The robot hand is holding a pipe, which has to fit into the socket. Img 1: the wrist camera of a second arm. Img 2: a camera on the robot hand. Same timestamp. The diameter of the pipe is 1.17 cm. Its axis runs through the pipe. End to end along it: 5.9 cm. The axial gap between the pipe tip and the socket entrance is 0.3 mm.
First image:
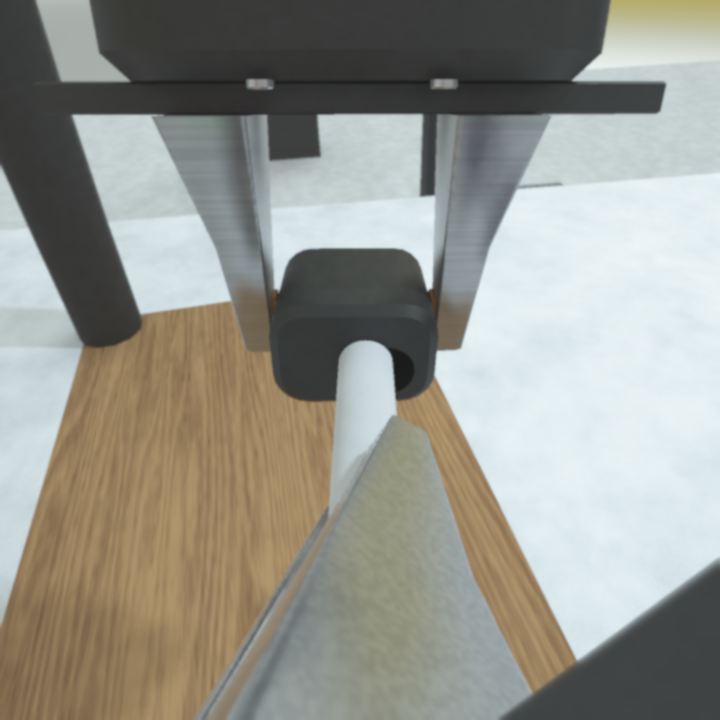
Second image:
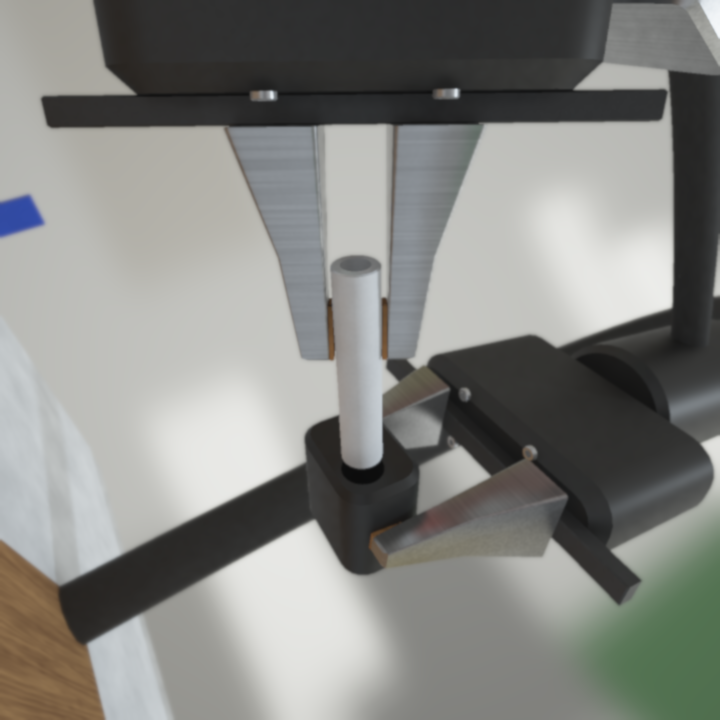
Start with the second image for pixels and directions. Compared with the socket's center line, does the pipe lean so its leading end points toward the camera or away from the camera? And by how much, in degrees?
1° toward
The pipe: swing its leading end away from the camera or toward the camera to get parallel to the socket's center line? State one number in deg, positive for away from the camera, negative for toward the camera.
1
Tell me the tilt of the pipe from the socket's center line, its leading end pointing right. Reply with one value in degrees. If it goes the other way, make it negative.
1
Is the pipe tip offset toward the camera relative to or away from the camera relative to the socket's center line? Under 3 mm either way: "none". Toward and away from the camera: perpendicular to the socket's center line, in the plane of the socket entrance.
Away
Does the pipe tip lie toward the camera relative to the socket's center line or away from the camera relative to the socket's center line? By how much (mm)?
5.3 mm away
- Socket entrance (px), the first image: (387, 371)
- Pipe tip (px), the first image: (365, 363)
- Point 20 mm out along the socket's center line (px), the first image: (392, 430)
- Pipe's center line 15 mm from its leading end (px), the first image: (365, 406)
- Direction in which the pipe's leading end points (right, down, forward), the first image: [0.01, -0.55, 0.83]
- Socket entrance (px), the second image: (362, 468)
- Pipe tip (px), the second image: (362, 453)
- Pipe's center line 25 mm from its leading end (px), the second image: (359, 384)
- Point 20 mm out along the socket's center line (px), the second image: (362, 413)
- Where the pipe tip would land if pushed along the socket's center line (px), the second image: (362, 454)
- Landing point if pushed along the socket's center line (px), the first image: (365, 362)
